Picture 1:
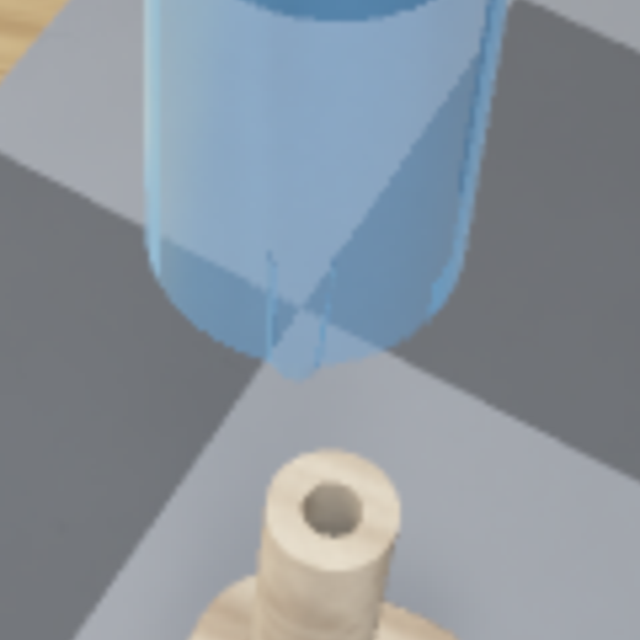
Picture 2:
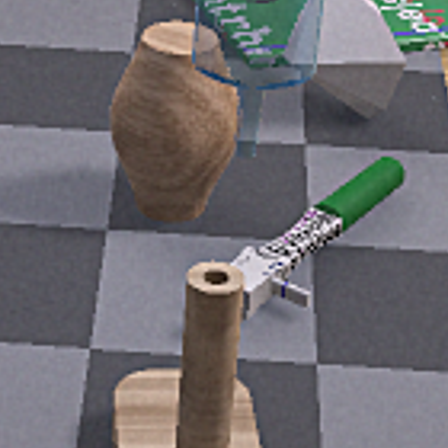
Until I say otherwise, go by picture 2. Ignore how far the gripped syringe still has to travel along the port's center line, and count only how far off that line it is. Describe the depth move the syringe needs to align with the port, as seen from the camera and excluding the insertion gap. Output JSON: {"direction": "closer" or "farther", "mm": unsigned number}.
{"direction": "closer", "mm": 3}
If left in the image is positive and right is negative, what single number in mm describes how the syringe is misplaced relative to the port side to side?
-3 mm
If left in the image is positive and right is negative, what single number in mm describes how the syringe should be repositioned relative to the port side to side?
+3 mm
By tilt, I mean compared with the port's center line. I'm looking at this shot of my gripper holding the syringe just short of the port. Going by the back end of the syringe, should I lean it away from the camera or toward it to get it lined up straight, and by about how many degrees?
Toward the camera, 2°
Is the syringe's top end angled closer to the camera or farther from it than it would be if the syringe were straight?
It's angled farther from the camera.
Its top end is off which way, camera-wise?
Away from the camera.
